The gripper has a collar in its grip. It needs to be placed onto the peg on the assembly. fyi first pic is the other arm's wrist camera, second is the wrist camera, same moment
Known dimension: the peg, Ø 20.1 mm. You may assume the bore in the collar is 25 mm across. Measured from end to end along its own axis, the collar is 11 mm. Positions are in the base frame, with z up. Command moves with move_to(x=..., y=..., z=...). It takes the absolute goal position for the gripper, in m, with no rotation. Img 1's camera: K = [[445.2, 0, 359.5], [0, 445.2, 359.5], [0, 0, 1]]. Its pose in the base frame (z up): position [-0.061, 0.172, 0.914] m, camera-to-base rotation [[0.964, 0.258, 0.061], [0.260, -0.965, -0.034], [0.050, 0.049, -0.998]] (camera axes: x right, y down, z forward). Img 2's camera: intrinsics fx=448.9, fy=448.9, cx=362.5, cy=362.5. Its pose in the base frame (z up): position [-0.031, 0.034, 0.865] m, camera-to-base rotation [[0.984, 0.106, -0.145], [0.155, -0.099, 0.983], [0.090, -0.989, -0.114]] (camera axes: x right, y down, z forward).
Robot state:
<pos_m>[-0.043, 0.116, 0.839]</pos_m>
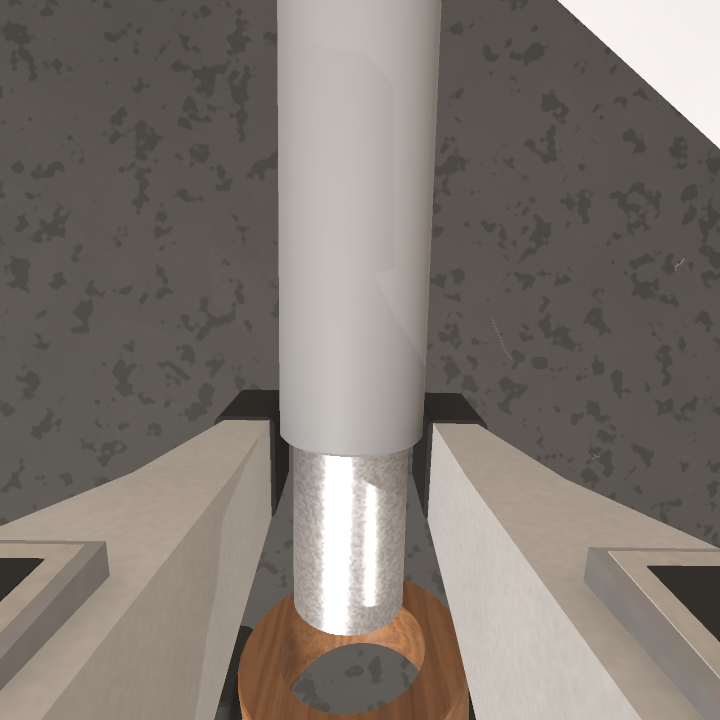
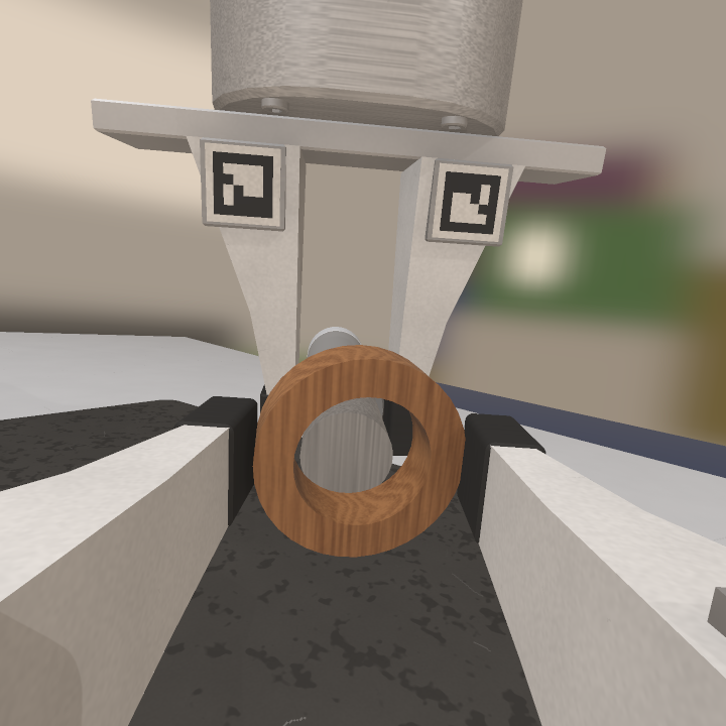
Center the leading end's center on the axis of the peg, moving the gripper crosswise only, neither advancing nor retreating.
move_to(x=-0.044, y=0.116, z=0.833)
